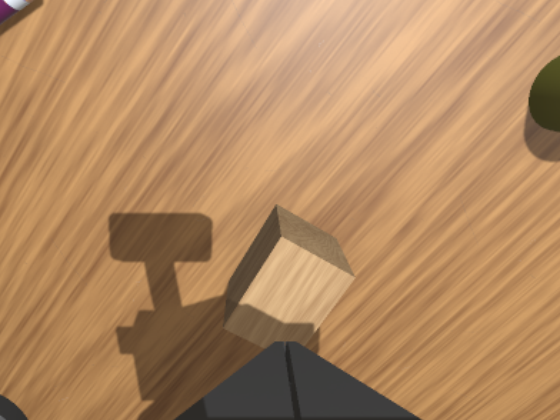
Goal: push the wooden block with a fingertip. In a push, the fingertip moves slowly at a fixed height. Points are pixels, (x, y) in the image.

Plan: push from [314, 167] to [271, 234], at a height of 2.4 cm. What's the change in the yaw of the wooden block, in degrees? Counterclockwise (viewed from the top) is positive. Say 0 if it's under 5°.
30
